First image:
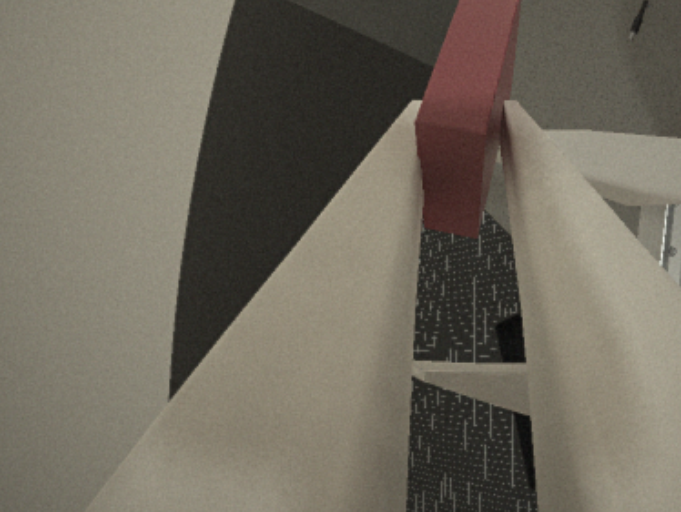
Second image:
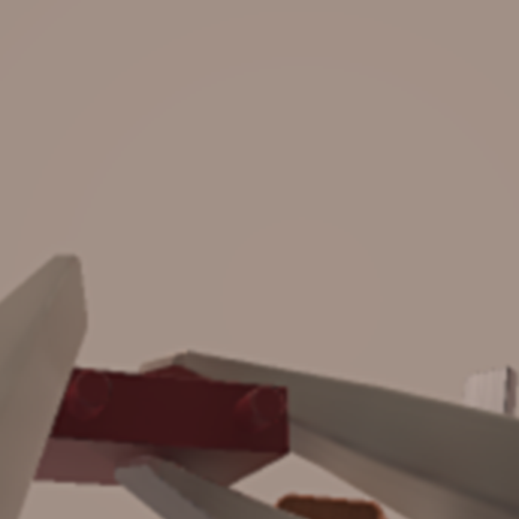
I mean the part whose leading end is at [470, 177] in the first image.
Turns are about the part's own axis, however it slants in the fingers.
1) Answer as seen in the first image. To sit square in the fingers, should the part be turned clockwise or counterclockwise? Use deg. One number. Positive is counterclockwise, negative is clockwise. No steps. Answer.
13
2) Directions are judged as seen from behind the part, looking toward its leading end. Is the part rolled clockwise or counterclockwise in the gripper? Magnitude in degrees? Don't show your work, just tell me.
Clockwise, 13 degrees
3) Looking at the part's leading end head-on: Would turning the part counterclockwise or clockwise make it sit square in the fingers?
Clockwise
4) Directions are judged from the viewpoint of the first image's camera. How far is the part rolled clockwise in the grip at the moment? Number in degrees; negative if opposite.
13
